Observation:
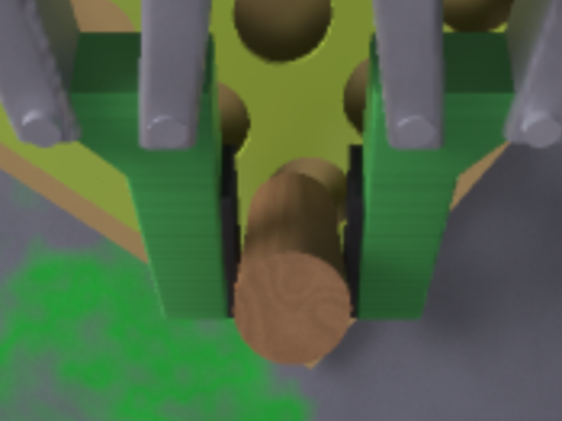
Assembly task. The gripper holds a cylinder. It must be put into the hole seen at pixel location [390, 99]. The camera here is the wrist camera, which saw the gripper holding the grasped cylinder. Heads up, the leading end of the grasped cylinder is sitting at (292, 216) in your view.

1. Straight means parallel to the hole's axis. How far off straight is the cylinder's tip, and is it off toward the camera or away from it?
9°, away from the camera

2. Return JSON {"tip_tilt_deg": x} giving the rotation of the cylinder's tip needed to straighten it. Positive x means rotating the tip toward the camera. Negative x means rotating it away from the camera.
{"tip_tilt_deg": 9}

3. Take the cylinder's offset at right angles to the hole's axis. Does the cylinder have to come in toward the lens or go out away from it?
in

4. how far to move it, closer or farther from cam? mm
closer, 15 mm
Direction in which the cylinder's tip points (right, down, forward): [0.00, -0.37, 0.93]
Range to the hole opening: 20.4 cm
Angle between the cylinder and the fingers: 55°
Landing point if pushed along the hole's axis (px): (291, 199)
